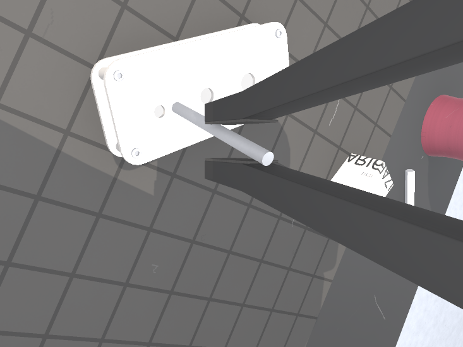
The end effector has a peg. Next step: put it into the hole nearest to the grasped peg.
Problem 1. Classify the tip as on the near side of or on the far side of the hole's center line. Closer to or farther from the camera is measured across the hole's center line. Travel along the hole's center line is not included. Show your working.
Tip at (176,107), hole at (160,111)
Gap along the axis ≈ 14.7 mm
Pushed straight in, it lands at (156,102)
Its miss has a component of 5.4 px to the near side
Scale that way ≈ 2.21 px/mm
Offset = 5.4 / 2.21 = 2.4 mm
Answer: Near side

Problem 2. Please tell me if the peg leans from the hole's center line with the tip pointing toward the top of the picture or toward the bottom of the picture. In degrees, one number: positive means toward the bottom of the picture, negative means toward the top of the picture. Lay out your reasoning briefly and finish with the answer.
Tip at (176,107)
30 mm back along its center line: (225,135)
If it were straight, that would be at (229,119)
The difference has a component of 15.9 px toward the bottom of the picture
At about 3.33 px/mm, that's 15.9 / 3.33 = 4.8 mm
Its back end leans asin(4.8 / 30) = 9° that way, so its tip points toward the top of the picture
Answer: -9

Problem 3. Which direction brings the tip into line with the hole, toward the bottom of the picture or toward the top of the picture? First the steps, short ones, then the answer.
Tip at (176,107), hole at (160,111)
Gap along the axis ≈ 14.7 mm
Pushed straight in, it lands at (156,102)
Its miss has a component of 7.9 px toward the top of the picture
Scale that way ≈ 2.55 px/mm
Offset = 7.9 / 2.55 = 3.1 mm
Answer: Down
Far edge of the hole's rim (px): (165,112)
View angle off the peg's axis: 35°
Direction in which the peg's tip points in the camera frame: [-0.51, -0.35, 0.79]
